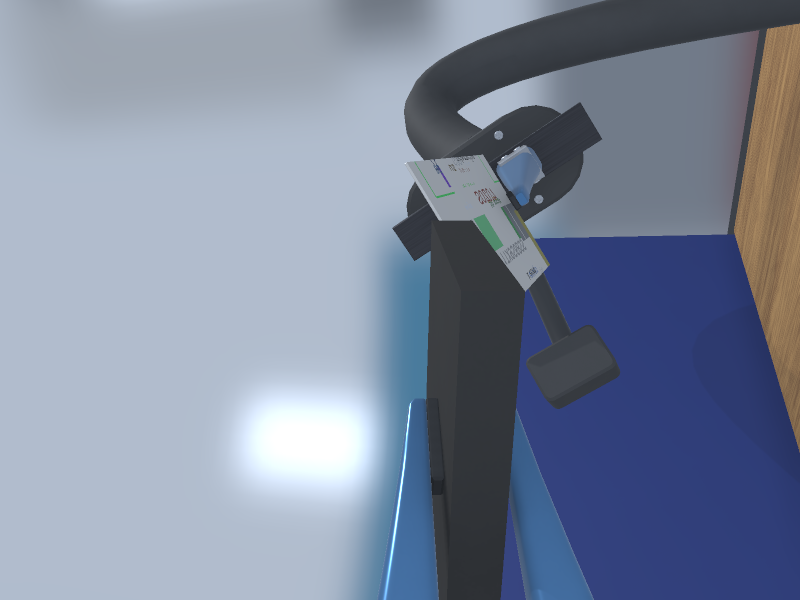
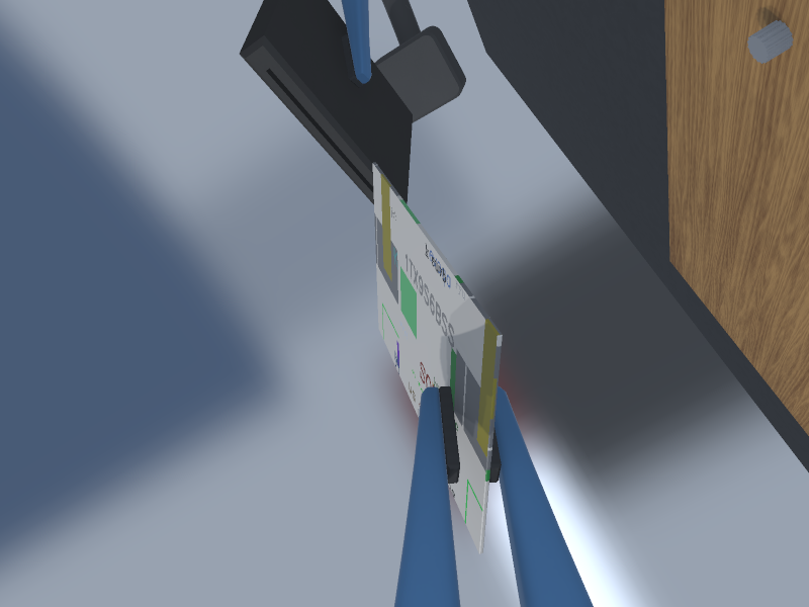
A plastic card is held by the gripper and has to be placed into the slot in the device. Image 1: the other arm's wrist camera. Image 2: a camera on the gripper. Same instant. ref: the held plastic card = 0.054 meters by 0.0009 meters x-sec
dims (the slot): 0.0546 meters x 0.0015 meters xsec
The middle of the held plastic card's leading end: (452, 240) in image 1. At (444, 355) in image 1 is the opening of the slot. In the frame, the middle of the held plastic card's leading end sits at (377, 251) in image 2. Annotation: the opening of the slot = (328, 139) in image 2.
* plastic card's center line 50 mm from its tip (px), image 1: (494, 220)
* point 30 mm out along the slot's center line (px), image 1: (434, 316)
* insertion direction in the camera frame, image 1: [0.03, 0.31, -0.95]
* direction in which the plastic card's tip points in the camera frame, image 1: [-0.38, 0.23, -0.89]
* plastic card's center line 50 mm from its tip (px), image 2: (429, 347)
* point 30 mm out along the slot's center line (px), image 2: (315, 200)
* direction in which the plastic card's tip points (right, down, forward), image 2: [-0.27, -0.50, 0.82]
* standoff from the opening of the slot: 3.29 cm
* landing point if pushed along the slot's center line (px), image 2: (384, 182)
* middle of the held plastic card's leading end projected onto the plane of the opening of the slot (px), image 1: (467, 270)
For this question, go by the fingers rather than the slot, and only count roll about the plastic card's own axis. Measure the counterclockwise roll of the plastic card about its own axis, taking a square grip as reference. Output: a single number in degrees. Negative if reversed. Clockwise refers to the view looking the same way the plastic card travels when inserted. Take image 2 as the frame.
1
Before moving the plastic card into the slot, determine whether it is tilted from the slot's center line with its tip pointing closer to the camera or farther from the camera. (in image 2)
farther
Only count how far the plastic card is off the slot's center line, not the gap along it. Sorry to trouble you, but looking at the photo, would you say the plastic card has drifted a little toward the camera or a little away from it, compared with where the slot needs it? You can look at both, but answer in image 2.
away
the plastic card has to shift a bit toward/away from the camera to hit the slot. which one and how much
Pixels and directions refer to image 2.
toward, 12.6 mm
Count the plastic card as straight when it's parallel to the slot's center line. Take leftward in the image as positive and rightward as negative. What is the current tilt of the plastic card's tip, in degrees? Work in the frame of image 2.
15°
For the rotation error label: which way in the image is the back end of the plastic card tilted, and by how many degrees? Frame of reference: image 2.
Right, 15°
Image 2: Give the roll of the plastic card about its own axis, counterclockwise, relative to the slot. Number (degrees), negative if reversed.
-36
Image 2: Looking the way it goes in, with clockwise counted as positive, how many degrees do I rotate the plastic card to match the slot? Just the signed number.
-36
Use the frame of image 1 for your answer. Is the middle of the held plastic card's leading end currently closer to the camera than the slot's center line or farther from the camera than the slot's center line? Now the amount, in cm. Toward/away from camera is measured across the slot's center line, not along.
closer, 1.96 cm
